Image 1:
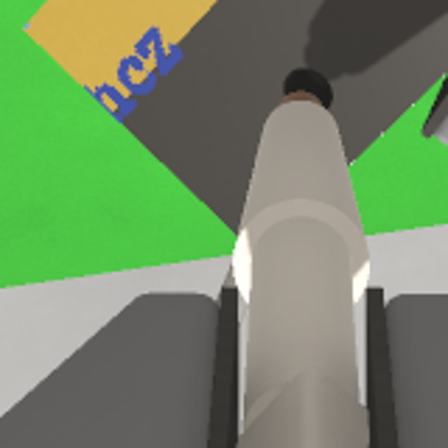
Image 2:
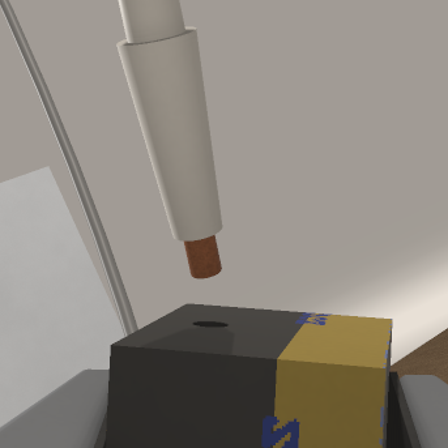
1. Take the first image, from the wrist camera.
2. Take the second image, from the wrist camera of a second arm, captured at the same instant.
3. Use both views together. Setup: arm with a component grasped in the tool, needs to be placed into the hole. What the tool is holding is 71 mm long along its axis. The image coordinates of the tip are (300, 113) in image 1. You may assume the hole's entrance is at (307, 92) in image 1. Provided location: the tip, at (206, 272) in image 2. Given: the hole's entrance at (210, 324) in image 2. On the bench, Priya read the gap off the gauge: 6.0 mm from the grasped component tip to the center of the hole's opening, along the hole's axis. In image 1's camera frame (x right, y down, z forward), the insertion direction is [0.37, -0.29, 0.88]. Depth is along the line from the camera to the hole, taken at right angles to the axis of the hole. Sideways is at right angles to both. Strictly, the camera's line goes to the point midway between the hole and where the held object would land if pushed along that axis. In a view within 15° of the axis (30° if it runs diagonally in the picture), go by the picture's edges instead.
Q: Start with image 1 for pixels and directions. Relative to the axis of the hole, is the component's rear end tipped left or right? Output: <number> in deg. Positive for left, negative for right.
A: -12
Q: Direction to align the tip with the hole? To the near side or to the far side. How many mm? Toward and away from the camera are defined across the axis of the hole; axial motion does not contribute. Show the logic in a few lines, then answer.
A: Image 1: tip at (300, 113), hole at (307, 92)
Image 2: tip at (206, 272), hole at (210, 324)
Let g be the gap along the axis, d the offset away from image 1's camera, and s the offset to the right in image 1
s ≈ 0.5 mm
In image 1 it looks 1.5 mm out along the axis: 0.55 g + 0.84 d = 1.5
In image 2 it looks 5.6 mm out along the axis: 0.99 g + 0.16 d + 0.02 s = 5.6
Solving: g = 6.0 mm, d = -2.1 mm
Answer: far side, 2.1 mm
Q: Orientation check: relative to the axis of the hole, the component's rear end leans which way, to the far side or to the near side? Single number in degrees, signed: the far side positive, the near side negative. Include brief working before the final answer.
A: Tip at (300, 113)
30 mm back along its center line: (301, 286)
If it were straight, that would be at (133, 330)
The difference has a component of 117.5 px to the near side
At about 13.07 px/mm, that's 117.5 / 13.07 = 9.0 mm
Its rear end leans asin(9.0 / 30) = 17° that way, so its tip points to the far side
Answer: -17
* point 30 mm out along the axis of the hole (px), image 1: (150, 294)
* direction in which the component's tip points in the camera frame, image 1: [0.03, -0.17, 0.98]
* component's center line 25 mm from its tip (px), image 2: (160, 52)
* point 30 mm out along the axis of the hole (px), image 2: (223, 59)
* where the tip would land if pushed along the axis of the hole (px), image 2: (203, 326)
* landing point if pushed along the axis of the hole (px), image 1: (327, 78)
